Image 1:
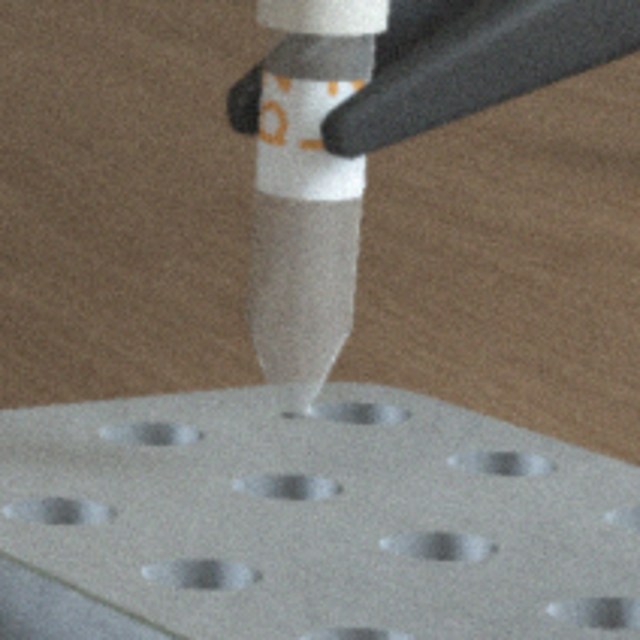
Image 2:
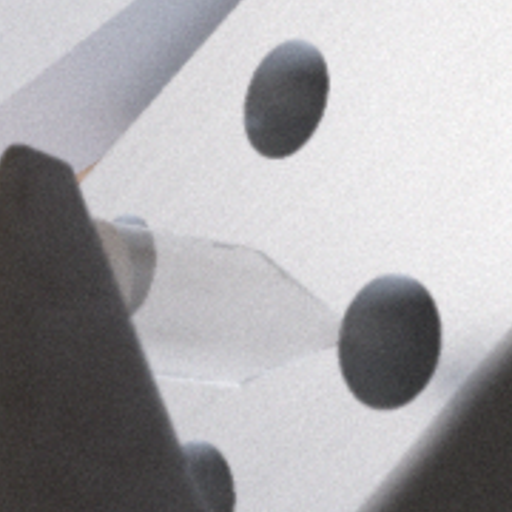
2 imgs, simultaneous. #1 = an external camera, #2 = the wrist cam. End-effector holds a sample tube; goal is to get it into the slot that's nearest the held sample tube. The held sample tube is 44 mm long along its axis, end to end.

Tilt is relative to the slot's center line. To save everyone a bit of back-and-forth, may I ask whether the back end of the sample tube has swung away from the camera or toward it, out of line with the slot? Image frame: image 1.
Toward
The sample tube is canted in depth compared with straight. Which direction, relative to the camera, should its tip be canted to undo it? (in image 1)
Toward the camera
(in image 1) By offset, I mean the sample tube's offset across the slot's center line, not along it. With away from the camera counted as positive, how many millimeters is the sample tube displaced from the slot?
0.8 mm
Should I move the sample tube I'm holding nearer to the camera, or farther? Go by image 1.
I should move it nearer.
